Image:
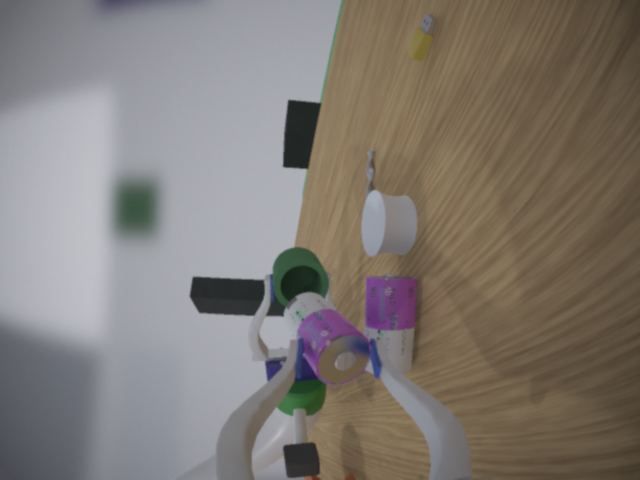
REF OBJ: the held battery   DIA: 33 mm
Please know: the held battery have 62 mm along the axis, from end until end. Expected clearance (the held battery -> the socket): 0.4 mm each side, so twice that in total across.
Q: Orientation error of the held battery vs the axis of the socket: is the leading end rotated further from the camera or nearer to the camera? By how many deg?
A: 0°

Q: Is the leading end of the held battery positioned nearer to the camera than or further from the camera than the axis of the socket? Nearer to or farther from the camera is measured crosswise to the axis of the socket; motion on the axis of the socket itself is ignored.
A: further

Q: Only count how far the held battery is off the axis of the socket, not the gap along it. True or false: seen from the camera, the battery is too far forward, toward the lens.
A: False

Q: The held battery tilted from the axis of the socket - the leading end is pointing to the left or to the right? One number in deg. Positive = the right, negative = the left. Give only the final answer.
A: -11

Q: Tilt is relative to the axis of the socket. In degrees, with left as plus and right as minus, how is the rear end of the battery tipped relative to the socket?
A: -11°

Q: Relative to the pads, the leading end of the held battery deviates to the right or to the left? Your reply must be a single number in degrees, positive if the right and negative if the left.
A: -21

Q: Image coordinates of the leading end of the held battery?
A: [306, 314]

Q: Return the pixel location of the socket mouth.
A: [301, 285]

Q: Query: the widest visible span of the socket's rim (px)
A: 43

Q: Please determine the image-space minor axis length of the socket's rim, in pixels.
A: 39

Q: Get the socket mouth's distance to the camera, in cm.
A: 22.6 cm

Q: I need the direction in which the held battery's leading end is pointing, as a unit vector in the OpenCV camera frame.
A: [-0.36, -0.17, 0.92]

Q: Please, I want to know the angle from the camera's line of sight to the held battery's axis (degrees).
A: 31

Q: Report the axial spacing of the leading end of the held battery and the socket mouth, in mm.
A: 32.3

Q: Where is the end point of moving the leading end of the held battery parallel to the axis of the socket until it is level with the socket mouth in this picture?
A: [301, 295]
